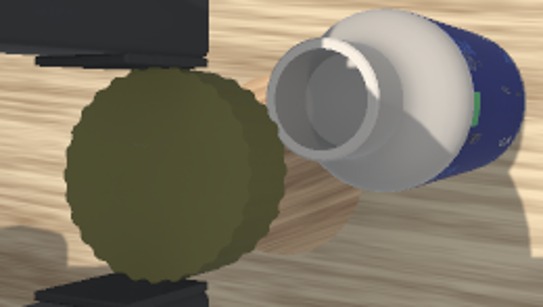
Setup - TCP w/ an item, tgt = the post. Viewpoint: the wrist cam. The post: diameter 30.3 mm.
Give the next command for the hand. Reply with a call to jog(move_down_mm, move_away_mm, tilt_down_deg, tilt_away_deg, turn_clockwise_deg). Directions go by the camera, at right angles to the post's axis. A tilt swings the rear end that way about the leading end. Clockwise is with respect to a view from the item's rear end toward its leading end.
jog(-13.3, 0.3, 3, 1, 0)
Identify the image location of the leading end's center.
(196, 171)
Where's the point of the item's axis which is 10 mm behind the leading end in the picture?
(162, 173)
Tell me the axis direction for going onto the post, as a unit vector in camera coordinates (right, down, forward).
[0.28, 0.00, 0.96]
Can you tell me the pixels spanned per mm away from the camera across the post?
3.8
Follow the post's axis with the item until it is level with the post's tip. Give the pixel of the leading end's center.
(324, 154)
